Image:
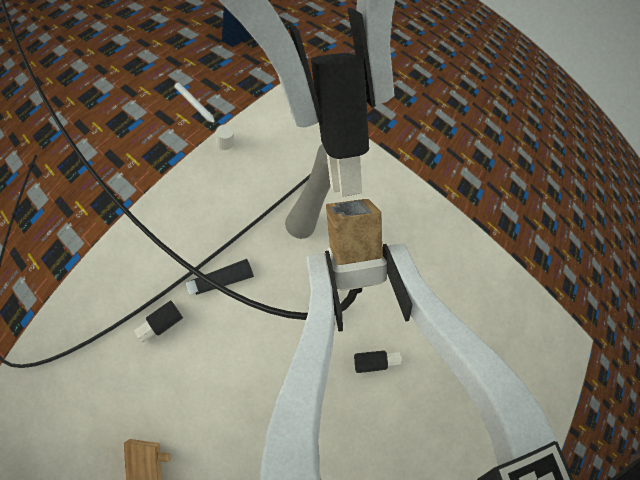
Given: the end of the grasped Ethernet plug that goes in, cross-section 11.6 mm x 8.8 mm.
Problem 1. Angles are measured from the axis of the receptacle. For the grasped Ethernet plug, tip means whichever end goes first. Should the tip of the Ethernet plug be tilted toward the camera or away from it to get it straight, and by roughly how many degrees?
Toward the camera, 17°

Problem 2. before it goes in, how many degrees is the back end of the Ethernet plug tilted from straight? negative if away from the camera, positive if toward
+17°

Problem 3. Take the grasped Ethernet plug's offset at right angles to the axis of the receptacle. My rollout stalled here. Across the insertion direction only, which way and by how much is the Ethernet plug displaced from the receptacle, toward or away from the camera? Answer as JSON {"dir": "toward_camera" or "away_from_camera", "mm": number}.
{"dir": "away_from_camera", "mm": 4.0}

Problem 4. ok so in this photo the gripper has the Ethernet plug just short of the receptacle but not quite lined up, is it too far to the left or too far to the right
too far to the left
